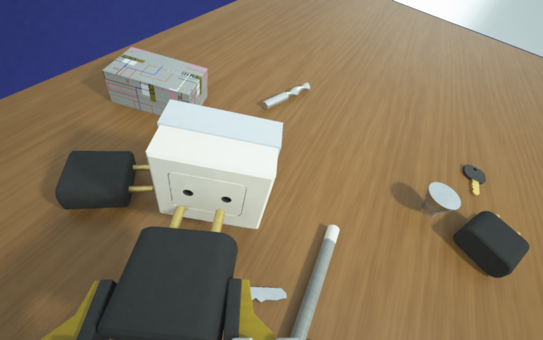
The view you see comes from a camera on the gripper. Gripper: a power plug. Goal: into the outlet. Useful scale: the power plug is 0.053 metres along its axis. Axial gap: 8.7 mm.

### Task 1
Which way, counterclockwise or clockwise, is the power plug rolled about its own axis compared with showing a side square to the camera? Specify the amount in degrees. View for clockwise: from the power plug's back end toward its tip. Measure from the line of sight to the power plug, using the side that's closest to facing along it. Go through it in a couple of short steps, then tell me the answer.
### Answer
Across its tip, its midline runs from [176, 207] to [225, 211]
Square to the camera, that would run from [176, 202] to [224, 215]
So it's rolled about 19° counterclockwise
Answer: 19 deg counterclockwise
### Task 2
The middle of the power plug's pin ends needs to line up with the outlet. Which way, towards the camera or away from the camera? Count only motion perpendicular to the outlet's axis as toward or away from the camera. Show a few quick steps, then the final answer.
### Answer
Tip at [200, 209], outlet at [207, 196]
Gap along the axis ≈ 8.7 mm
Pushed straight in, it lands at [205, 194]
Its miss has a component of 1.6 px towards the camera
Scale that way ≈ 1.11 px/mm
Offset = 1.6 / 1.11 = 1.4 mm
Answer: away
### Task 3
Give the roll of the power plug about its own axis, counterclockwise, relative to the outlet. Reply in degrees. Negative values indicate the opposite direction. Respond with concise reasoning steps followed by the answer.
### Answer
Across its tip, its midline runs from [176, 207] to [225, 211]
Matched to the outlet, that would run from [176, 204] to [225, 213]
So it's rolled about 10° counterclockwise
Answer: 10
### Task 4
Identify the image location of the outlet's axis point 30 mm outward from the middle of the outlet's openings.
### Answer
[190, 254]
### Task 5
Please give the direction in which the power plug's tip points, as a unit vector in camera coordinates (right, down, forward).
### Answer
[0.09, -0.75, 0.65]
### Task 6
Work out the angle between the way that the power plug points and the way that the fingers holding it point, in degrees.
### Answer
6
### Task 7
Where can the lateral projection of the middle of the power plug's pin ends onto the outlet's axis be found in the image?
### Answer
[203, 211]
